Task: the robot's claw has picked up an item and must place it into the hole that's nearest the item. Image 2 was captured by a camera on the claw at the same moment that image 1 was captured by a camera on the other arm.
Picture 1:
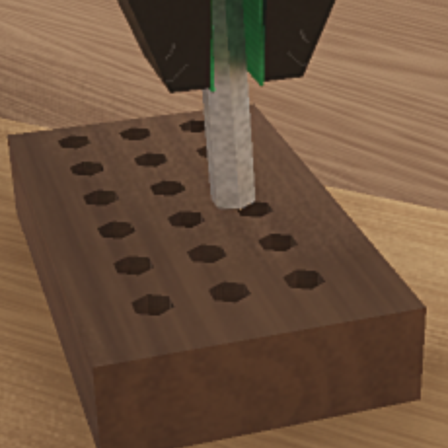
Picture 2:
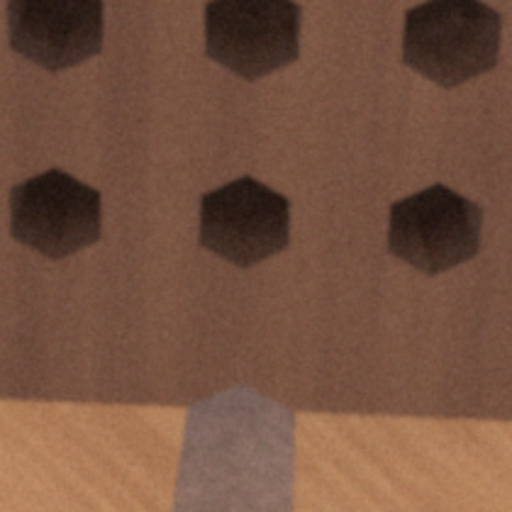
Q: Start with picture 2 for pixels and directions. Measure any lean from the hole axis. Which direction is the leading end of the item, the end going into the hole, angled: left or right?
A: right

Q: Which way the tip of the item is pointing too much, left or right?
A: It points too much to the right.

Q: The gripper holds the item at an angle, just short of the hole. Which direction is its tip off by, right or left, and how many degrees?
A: Right, 2 degrees

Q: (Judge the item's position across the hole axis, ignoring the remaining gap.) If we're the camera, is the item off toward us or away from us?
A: away from us
